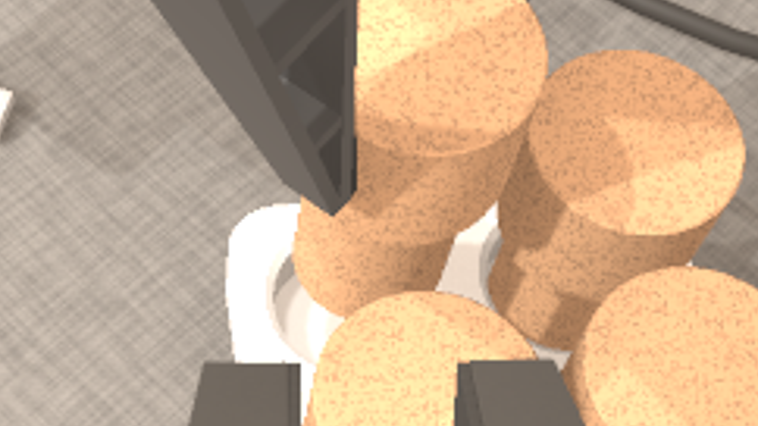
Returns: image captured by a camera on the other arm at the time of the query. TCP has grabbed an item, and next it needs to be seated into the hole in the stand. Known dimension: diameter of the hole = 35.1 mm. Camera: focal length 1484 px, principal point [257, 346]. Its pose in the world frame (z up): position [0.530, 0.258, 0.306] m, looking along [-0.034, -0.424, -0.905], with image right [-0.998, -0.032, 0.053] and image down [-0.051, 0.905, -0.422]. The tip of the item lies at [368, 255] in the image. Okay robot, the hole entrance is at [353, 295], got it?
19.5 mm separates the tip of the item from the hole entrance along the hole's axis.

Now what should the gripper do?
It's lined up and straight, so push it straight in.
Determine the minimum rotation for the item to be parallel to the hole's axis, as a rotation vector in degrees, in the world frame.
[0, 0, 0]
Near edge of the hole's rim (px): [335, 365]
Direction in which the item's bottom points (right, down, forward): [-0.06, 0.42, 0.91]
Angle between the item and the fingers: 7°
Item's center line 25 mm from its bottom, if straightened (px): [383, 192]
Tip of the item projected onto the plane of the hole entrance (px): [357, 297]
